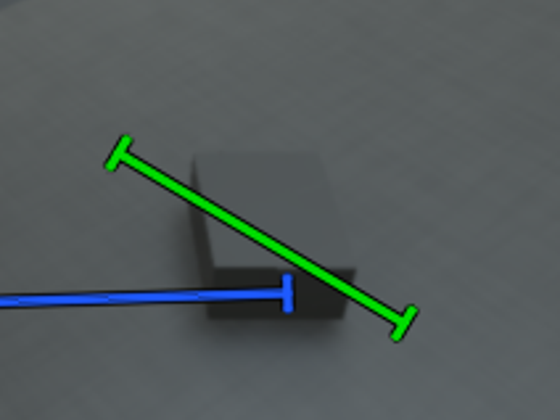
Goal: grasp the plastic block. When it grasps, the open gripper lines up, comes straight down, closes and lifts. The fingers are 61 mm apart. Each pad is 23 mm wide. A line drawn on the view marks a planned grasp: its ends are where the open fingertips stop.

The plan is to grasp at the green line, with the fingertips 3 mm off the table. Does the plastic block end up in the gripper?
Yes.
